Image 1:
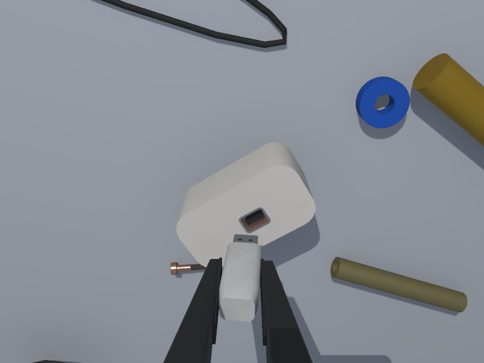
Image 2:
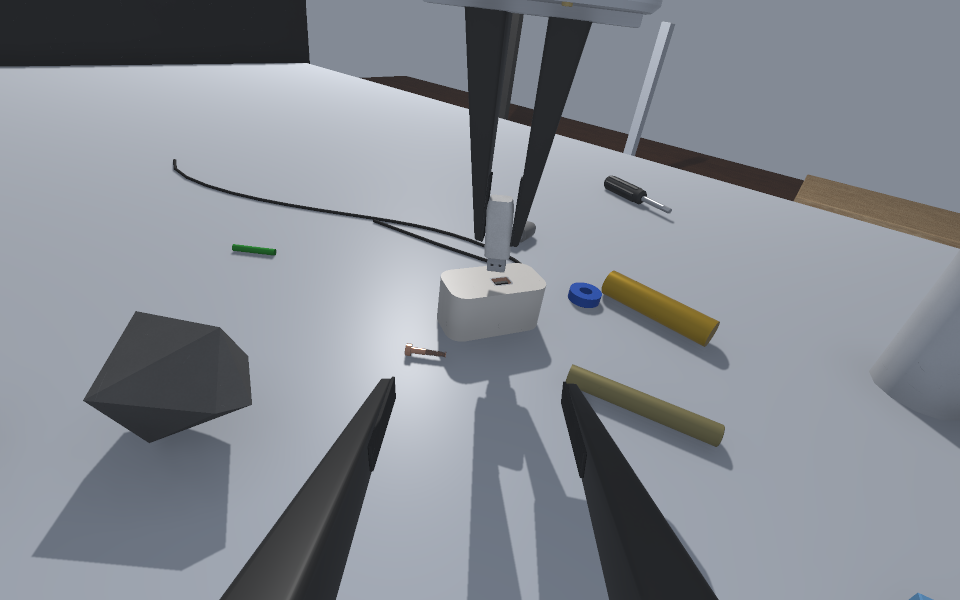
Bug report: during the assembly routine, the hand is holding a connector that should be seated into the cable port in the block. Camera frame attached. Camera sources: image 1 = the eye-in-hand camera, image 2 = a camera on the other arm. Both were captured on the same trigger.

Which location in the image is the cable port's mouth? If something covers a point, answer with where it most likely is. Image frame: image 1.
(254, 220)
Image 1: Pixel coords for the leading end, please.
(245, 241)
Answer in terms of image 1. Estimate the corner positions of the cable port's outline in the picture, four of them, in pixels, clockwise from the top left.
(240, 219), (260, 208), (269, 221), (248, 232)
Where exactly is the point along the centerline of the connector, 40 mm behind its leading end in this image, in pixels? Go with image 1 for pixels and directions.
(238, 296)
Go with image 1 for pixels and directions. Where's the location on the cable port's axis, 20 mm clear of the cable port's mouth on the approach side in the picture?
(256, 242)
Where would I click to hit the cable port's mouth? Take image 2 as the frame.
(501, 281)
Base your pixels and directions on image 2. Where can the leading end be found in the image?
(496, 269)
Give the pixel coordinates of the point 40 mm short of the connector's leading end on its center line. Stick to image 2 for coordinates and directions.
(500, 210)
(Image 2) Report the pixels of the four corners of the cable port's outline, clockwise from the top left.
(490, 278), (506, 277), (512, 283), (495, 285)
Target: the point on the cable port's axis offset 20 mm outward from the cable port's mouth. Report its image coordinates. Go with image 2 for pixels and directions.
(506, 254)
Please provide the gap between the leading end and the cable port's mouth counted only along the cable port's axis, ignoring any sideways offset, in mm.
11 mm
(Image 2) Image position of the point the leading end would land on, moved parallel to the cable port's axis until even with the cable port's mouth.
(493, 283)
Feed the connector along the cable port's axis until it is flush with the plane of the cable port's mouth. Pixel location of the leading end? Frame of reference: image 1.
(245, 229)
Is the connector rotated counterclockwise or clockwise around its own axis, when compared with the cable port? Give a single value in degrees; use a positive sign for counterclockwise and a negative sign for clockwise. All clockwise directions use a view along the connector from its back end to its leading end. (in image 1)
-33
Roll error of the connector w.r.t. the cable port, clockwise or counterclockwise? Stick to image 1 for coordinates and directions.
clockwise
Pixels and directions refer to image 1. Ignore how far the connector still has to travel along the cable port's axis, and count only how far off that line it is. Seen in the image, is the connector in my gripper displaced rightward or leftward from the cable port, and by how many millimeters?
Leftward, 5 mm
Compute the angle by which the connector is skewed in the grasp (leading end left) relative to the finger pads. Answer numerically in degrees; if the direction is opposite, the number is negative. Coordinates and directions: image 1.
-4
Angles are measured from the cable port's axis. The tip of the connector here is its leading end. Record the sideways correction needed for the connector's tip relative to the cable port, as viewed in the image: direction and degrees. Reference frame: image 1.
Left, 5°
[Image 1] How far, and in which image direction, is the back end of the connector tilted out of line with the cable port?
5° to the left
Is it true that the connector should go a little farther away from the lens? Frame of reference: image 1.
No
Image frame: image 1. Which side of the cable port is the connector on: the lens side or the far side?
the far side
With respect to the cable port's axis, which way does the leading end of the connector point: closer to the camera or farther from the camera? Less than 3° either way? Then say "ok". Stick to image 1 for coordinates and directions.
ok
